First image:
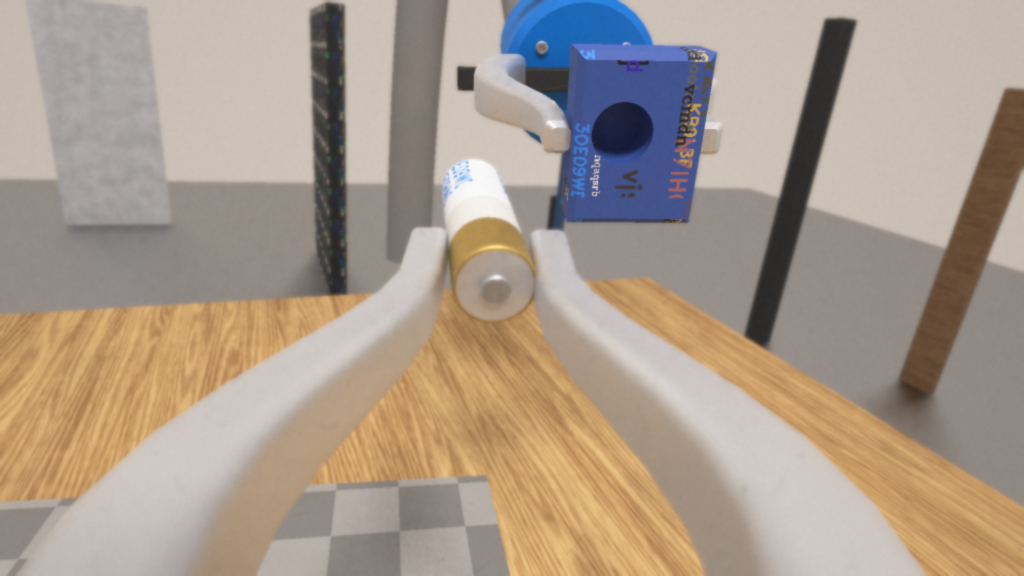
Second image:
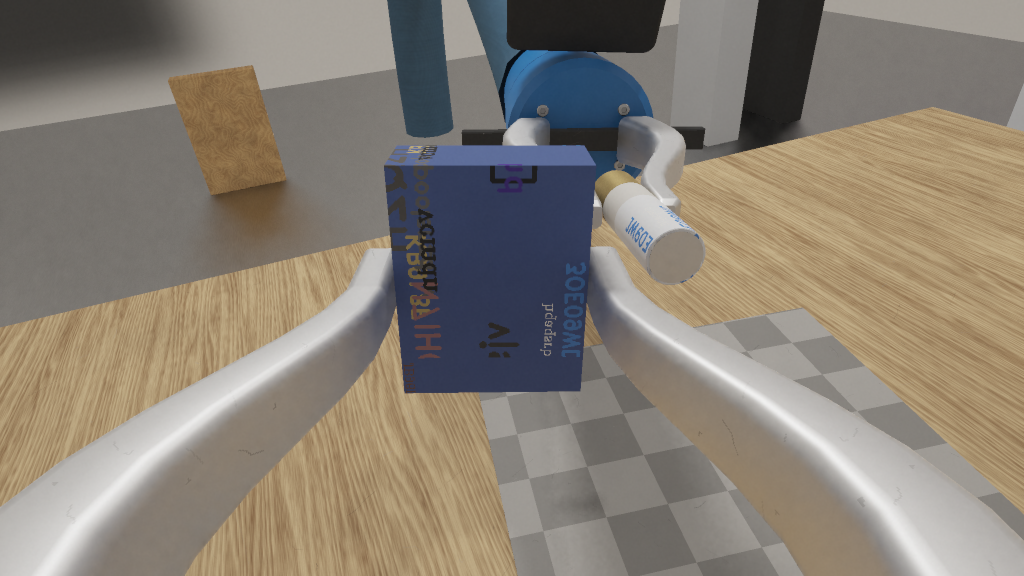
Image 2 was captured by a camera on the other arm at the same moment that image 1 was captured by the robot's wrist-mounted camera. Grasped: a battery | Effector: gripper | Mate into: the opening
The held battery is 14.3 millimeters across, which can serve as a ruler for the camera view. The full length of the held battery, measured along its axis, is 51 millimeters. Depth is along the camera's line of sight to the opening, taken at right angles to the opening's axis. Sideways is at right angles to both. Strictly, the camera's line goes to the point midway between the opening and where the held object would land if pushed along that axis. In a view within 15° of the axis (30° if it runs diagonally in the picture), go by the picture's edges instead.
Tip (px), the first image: (472, 188)
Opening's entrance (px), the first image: (622, 133)
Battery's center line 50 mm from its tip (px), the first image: (495, 286)
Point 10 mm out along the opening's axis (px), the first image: (630, 143)
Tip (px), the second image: (676, 257)
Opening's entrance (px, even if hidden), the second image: (514, 241)
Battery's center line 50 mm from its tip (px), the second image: (613, 192)
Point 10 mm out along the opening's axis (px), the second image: (513, 223)
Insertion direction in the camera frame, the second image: [0.03, 0.44, -0.90]
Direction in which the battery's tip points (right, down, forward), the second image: [0.13, 0.44, -0.89]
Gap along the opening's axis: 14.2 mm
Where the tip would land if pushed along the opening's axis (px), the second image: (695, 285)
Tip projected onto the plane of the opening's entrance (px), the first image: (473, 170)
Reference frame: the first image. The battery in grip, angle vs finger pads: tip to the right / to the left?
Left
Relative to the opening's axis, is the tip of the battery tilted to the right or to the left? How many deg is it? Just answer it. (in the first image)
Left, 6 degrees
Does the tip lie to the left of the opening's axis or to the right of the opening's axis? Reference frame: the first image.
Left
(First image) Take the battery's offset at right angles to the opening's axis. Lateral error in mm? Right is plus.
-38.8 mm
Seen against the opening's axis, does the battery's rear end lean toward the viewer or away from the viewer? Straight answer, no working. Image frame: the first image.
Away
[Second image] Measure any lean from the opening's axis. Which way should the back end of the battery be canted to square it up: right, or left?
It should be canted right.
